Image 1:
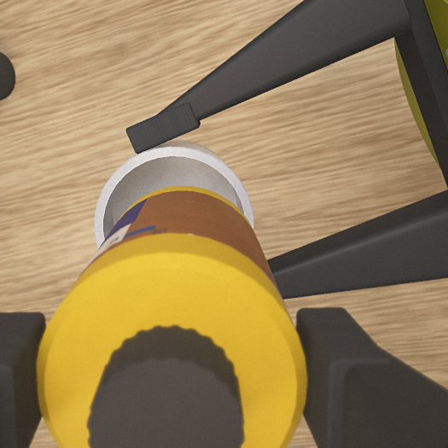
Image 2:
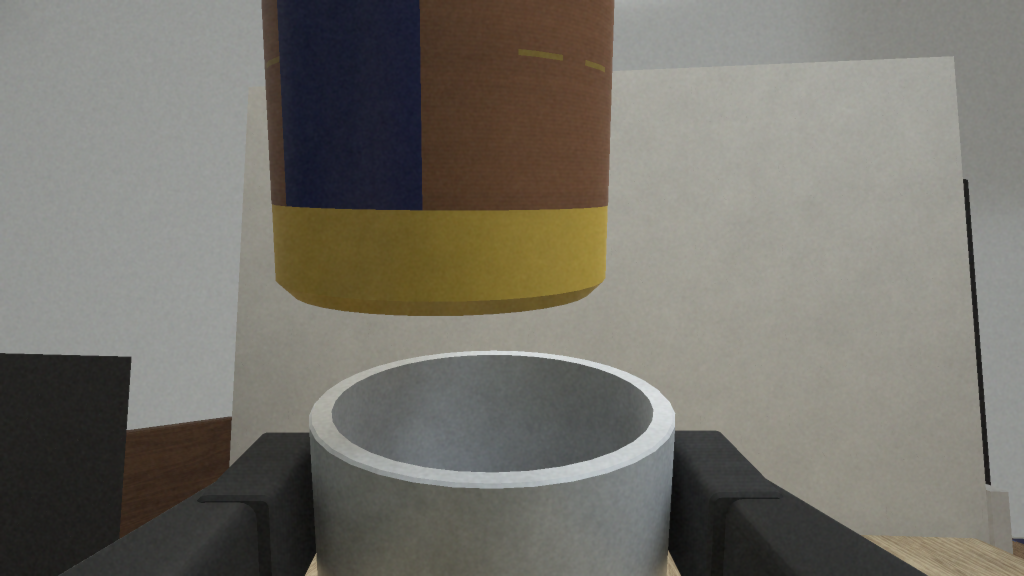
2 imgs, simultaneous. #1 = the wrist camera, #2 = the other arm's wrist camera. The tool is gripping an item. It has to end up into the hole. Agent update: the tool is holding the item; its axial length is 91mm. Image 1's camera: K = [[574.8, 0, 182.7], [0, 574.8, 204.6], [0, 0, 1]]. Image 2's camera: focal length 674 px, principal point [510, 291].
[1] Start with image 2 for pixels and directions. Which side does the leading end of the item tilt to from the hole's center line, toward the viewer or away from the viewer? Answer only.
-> toward
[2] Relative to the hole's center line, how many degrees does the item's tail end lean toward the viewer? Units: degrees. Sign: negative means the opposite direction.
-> -2
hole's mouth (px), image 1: [174, 227]
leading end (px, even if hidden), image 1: [183, 259]
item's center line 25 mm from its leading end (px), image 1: [180, 286]
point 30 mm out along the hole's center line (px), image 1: [173, 249]
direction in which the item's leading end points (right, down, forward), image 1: [0.03, -0.18, 0.98]
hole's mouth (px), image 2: [493, 400]
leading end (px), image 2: [444, 287]
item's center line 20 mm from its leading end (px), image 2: [443, 142]
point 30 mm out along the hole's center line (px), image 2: [493, 193]
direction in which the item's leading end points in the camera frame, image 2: [-0.01, 0.99, 0.16]
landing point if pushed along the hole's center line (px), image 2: [446, 400]
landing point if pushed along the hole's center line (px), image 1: [183, 246]
